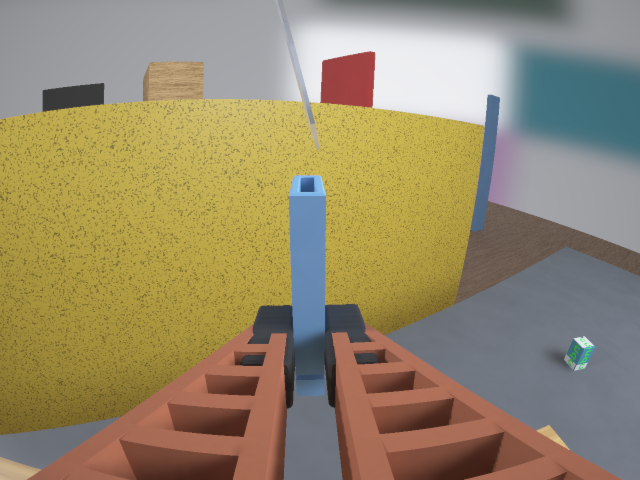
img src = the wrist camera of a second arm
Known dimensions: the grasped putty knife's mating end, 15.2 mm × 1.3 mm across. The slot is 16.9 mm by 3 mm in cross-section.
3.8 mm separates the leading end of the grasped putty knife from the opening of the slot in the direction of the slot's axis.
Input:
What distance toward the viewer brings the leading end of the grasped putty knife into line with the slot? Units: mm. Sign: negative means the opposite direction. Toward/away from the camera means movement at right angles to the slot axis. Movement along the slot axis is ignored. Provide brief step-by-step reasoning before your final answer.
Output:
Leading end at (317, 149), slot at (307, 183)
Gap along the axis ≈ 3.8 mm
Pushed straight in, it lands at (317, 160)
Its miss has a component of 21.2 px away from the viewer
Scale that way ≈ 0.55 px/mm
Offset = 21.2 / 0.55 = 38.5 mm
Answer: +38.5
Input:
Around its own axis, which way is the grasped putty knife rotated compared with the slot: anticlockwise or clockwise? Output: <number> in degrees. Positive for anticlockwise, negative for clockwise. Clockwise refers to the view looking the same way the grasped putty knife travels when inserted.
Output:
+2
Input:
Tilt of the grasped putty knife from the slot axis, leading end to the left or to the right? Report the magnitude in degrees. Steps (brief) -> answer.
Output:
Leading end at (317, 149)
30 mm back along its center line: (293, 56)
If it were straight, that would be at (318, 53)
The difference has a component of 24.5 px to the left
At about 3.3 px/mm, that's 24.5 / 3.3 = 7.4 mm
Its back end leans asin(7.4 / 30) = 14° that way, so its leading end points to the right
Answer: Right, 14°
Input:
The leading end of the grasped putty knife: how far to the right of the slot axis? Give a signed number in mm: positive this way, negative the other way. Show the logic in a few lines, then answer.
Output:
Leading end at (317, 149), slot at (307, 183)
Gap along the axis ≈ 3.8 mm
Pushed straight in, it lands at (317, 160)
Its miss has a component of 10.2 px to the right
Scale that way ≈ 3.91 px/mm
Offset = 10.2 / 3.91 = 2.6 mm
Answer: +2.6
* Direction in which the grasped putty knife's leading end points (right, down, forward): [0.24, 0.91, 0.33]
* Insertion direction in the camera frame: [0.00, 0.94, 0.33]
